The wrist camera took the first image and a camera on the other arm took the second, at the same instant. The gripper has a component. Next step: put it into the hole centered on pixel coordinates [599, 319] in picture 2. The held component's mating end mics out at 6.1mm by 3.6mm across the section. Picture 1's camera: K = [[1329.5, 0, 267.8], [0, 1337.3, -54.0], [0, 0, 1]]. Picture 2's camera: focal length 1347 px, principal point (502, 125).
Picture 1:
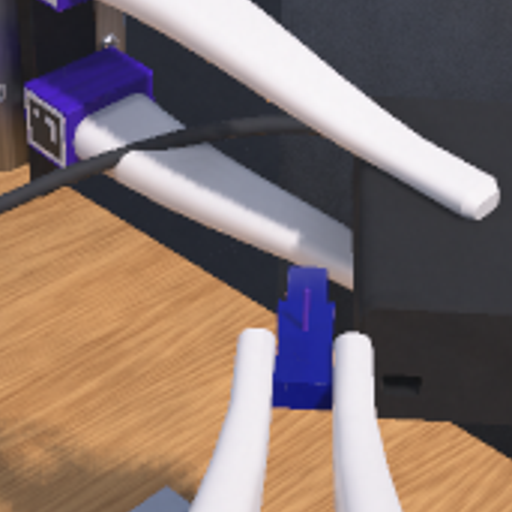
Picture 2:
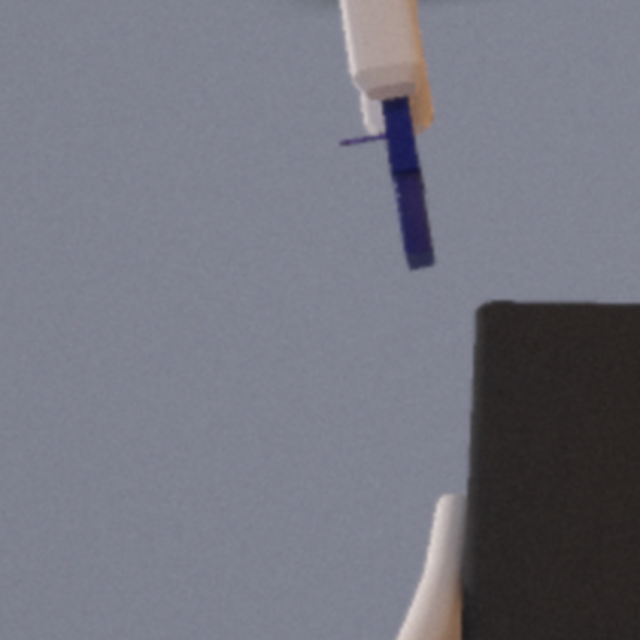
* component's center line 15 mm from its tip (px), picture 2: (404, 156)
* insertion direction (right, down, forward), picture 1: [0.05, -0.45, 0.89]
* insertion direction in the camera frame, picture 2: [-0.03, 0.89, -0.46]

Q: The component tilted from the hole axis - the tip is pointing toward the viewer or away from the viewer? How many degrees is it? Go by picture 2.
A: 0 degrees
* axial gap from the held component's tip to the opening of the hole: 2 mm
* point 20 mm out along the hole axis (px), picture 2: (599, 186)
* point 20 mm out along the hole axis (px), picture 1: (406, 484)

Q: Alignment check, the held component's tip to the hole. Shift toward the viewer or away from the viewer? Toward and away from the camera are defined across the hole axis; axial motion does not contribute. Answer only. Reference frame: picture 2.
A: away

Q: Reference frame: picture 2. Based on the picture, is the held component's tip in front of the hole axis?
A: yes
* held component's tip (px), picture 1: (307, 276)

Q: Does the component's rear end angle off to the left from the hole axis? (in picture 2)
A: yes

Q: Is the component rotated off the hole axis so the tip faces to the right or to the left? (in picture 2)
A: right
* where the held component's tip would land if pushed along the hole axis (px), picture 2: (420, 273)
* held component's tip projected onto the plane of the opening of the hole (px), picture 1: (307, 269)
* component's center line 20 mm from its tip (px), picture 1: (304, 347)
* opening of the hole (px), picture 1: (401, 385)
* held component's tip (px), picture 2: (420, 260)

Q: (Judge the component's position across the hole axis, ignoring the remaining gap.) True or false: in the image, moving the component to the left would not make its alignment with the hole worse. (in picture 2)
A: False

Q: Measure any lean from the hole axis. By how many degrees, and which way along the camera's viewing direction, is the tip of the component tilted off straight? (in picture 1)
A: 12° away from the camera
